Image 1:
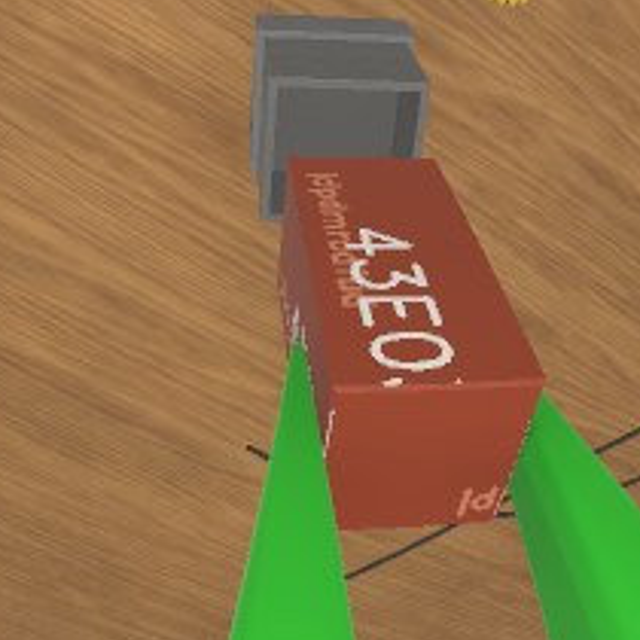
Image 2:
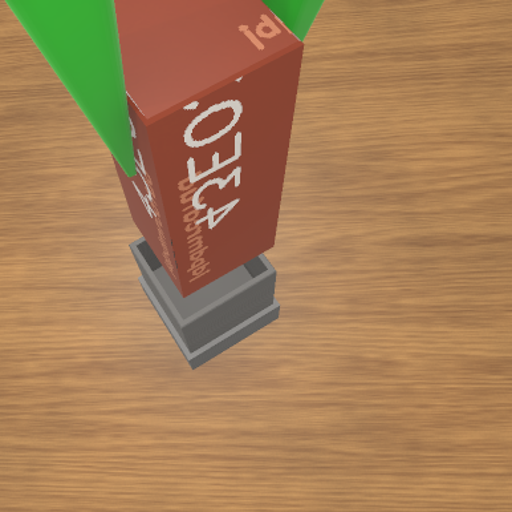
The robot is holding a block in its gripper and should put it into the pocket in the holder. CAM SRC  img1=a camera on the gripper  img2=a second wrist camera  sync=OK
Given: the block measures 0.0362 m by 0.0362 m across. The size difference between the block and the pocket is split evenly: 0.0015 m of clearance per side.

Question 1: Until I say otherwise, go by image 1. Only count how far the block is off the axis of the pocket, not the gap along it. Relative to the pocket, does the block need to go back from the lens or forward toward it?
Forward toward the lens, 5 mm.
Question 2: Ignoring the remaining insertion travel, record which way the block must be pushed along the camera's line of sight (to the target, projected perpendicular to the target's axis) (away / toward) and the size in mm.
Toward, 5 mm
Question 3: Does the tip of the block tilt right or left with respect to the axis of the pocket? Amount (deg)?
2° left
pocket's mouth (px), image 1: (343, 155)
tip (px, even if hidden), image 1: (354, 220)
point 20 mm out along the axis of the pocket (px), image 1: (352, 189)
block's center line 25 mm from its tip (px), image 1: (370, 277)
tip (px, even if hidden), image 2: (202, 234)
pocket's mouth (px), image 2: (200, 257)
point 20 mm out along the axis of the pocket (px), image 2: (195, 232)
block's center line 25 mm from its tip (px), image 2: (197, 192)
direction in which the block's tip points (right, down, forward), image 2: [0.07, 0.36, 0.93]
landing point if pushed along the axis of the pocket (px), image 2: (207, 267)
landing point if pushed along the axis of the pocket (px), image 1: (342, 172)
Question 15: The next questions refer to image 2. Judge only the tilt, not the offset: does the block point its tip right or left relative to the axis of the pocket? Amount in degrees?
2° left
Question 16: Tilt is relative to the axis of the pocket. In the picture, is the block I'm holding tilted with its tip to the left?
Yes
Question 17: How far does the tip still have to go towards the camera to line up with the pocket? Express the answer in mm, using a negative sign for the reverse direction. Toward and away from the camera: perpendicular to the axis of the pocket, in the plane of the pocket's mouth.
-5
